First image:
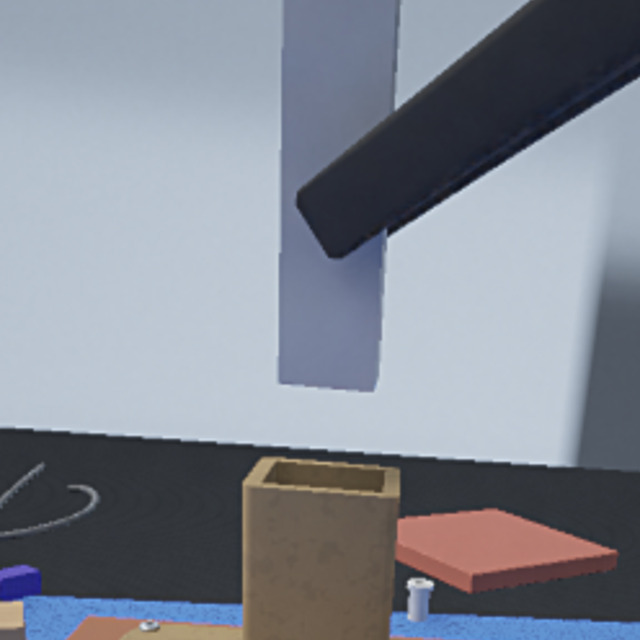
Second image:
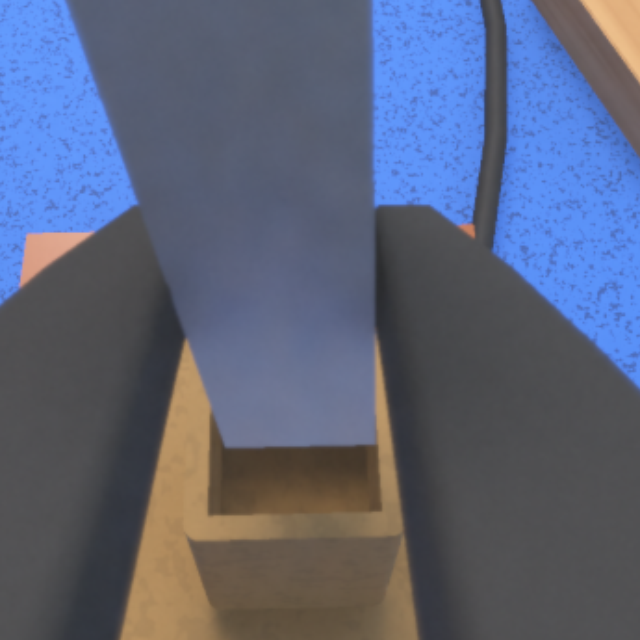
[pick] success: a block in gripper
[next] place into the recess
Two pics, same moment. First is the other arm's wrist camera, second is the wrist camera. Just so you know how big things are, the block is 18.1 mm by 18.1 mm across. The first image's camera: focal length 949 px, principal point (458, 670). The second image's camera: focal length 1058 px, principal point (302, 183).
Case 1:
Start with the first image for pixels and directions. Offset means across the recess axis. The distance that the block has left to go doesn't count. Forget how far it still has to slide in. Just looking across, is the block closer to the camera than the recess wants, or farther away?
farther away
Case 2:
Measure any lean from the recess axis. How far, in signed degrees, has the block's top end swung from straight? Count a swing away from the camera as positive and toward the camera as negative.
-3.4°
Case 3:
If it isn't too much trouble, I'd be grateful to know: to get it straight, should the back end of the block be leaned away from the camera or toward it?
Away
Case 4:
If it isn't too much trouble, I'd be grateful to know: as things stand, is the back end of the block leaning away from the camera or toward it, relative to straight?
Toward
